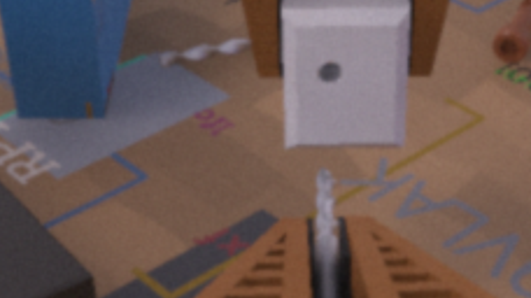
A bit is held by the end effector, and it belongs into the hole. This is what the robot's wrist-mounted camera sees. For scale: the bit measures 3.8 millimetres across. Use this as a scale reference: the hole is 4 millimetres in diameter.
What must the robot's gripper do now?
Swing the bit's back end 11.2° away from the camera, pivoting on its leading end. Move the bit 1.2 mm right and 20.2 mm towards the camera. Then slide it straight in.
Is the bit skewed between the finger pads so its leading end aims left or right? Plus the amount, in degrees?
right, 1.4°
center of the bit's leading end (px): [326, 176]
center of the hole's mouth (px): [330, 73]
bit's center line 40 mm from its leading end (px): [328, 270]
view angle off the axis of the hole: 27.3°
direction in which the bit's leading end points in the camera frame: [0.01, -0.41, 0.91]
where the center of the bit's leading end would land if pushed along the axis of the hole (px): [326, 172]
